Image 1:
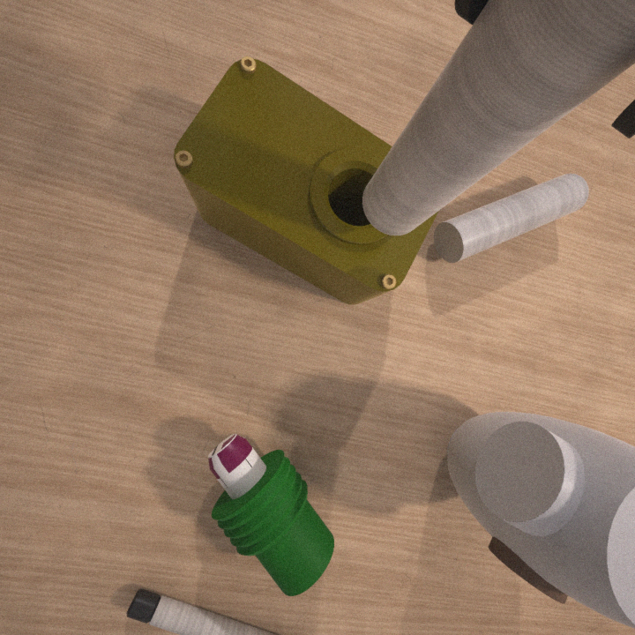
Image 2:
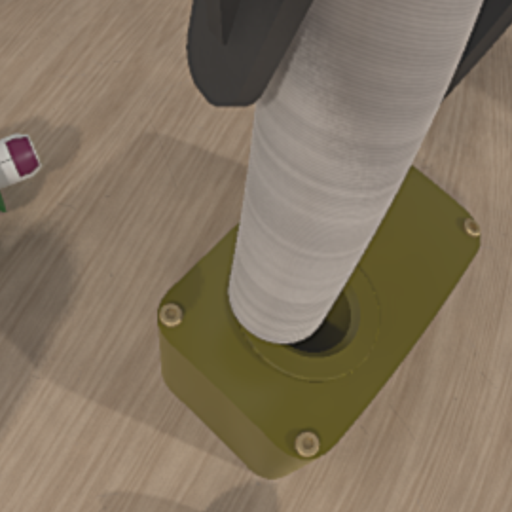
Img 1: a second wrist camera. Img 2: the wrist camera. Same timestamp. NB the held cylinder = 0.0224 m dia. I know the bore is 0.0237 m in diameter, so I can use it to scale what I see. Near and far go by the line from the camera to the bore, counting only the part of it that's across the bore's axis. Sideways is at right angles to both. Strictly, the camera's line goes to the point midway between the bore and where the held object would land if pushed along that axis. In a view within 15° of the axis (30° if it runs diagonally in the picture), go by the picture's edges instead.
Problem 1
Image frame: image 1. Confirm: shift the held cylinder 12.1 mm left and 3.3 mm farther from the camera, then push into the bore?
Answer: Yes. It's already straight, so go ahead.
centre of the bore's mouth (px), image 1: [358, 194]
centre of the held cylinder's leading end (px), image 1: [393, 203]
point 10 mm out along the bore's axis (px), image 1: [367, 181]
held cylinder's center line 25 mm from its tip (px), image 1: [432, 162]
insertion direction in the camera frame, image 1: [-0.17, 0.08, 0.98]
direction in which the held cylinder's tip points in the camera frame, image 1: [-0.17, 0.08, 0.98]
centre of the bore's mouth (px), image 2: [309, 305]
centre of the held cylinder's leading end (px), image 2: [278, 295]
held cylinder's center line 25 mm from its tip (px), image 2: [300, 234]
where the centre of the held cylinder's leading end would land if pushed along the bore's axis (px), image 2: [267, 321]
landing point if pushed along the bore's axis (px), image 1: [377, 220]
